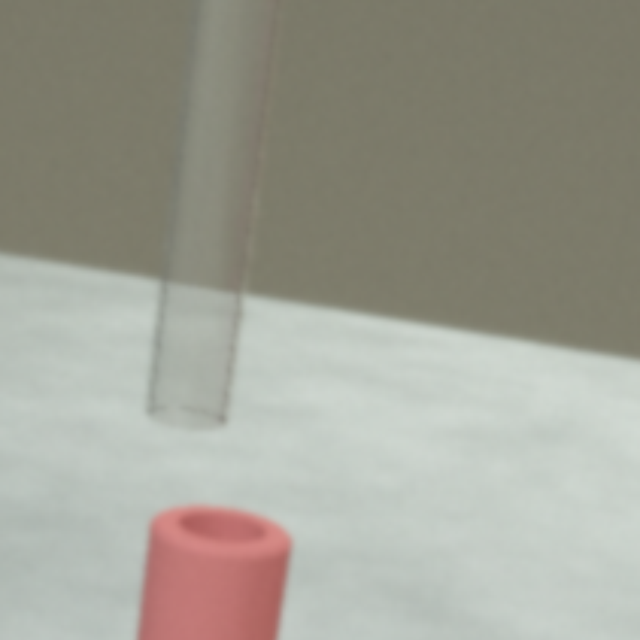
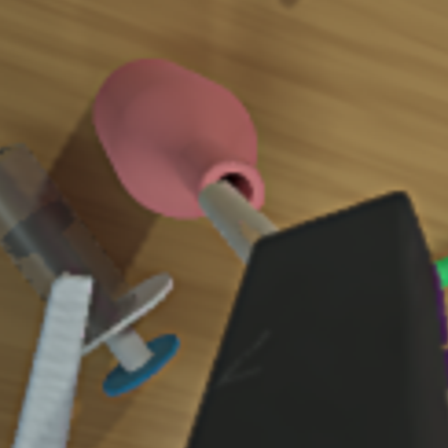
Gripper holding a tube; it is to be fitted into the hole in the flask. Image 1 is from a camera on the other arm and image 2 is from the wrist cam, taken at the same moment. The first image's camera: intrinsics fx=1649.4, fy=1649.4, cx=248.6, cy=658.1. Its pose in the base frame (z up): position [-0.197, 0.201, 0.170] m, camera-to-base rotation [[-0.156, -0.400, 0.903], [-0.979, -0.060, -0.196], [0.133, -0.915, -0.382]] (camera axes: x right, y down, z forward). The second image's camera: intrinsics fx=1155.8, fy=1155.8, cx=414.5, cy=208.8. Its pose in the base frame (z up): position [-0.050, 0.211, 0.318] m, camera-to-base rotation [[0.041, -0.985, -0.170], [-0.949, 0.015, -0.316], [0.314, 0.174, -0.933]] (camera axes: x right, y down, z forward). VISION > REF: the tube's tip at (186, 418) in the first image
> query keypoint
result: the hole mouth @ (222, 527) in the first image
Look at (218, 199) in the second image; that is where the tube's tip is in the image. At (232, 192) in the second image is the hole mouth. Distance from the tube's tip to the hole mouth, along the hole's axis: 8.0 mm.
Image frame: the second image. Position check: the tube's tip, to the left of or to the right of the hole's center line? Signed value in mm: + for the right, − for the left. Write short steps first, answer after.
Tip at (218, 199), hole at (232, 192)
Gap along the axis ≈ 8.0 mm
Pushed straight in, it lands at (210, 191)
Its miss has a component of 22.0 px to the left
Scale that way ≈ 6.12 px/mm
Offset = 22.0 / 6.12 = 3.6 mm
Answer: -3.6

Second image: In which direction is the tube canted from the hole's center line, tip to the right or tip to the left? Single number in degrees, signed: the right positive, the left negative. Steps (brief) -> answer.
Tip at (218, 199)
20 mm back along its center line: (240, 223)
If it were straight, that would be at (240, 223)
The difference has a component of 0.0 px to the left
At about 7.1 px/mm, that's 0.0 / 7.1 = 0.0 mm
Its rear end leans asin(0.0 / 20) = 0° that way
Answer: 0
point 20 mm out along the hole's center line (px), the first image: (258, 257)
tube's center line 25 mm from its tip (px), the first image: (231, 55)
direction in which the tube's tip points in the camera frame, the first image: [-0.13, 0.91, 0.38]
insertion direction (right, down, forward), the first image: [-0.13, 0.91, 0.38]
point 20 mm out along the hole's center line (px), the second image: (255, 214)
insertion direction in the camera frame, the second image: [-0.31, -0.17, 0.93]
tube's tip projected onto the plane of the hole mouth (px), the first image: (174, 522)
